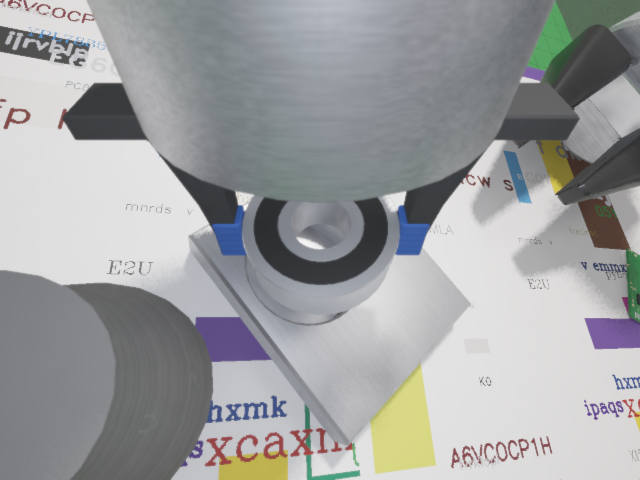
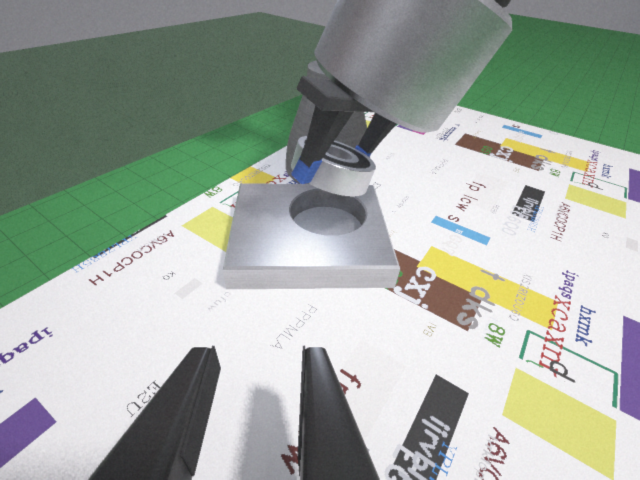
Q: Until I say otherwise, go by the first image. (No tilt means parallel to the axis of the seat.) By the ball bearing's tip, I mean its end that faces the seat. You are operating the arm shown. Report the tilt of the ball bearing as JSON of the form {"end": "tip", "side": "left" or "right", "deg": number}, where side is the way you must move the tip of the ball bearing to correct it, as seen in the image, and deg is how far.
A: {"end": "tip", "side": "left", "deg": 16.9}
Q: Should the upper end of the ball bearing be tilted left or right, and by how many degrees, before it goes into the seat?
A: Right, 16.9 degrees
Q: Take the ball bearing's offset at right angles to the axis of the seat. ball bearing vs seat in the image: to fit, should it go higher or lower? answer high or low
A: high
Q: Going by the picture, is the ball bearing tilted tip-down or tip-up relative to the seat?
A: tip-down
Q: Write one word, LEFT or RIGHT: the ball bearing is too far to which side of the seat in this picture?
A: LEFT
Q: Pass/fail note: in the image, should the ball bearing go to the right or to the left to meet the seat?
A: To the right
